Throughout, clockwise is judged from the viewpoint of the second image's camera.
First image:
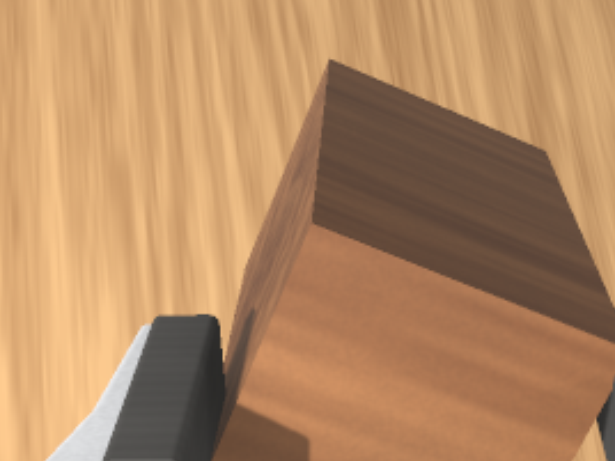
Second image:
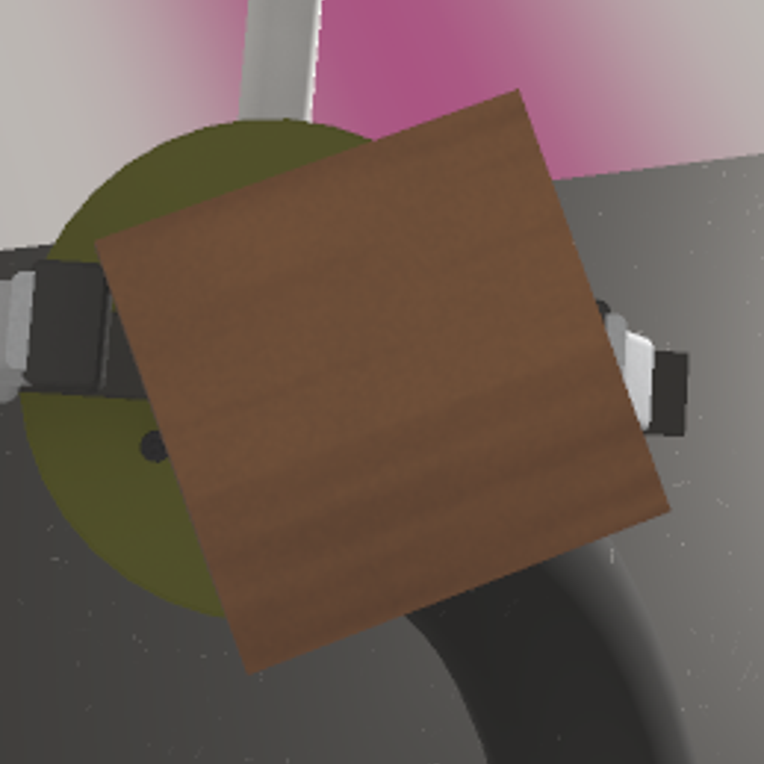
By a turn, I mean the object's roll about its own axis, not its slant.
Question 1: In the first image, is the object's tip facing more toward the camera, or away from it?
away
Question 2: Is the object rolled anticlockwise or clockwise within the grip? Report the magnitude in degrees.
anticlockwise, 24°
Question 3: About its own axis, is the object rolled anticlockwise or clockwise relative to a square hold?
anticlockwise
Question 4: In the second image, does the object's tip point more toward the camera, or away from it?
toward
